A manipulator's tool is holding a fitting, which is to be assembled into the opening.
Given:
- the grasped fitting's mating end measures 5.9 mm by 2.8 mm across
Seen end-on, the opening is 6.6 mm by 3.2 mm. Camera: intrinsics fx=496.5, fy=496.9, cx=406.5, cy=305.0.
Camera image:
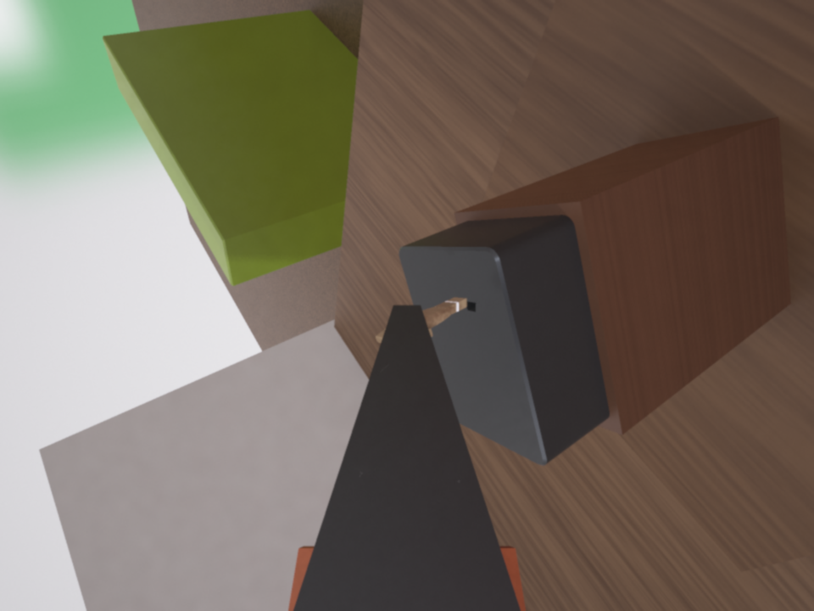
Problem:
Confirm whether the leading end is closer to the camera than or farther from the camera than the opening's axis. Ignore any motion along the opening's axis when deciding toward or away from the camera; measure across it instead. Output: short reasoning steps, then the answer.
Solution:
Leading end at [461, 302], opening at [470, 306]
Gap along the axis ≈ 8.1 mm
Pushed straight in, it lands at [483, 291]
Its miss has a component of 17.6 px closer to the camera
Scale that way ≈ 1.83 px/mm
Offset = 17.6 / 1.83 = 9.6 mm
=> Closer

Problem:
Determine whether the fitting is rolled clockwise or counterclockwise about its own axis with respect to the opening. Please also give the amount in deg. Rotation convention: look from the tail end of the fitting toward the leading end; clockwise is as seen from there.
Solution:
Counterclockwise, 3 deg

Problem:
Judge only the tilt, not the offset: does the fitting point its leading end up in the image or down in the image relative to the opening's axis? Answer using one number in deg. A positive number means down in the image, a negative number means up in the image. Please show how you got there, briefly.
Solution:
Leading end at [461, 302]
20 mm back along its center line: [405, 328]
If it were straight, that would be at [405, 329]
The difference has a component of 0.9 px up in the image
At about 3.69 px/mm, that's 0.9 / 3.69 = 0.2 mm
Its tail end leans asin(0.2 / 20) = 1° that way, so its leading end points down in the image
=> 1

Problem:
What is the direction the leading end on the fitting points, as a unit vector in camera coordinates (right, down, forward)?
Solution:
[0.82, -0.36, 0.44]
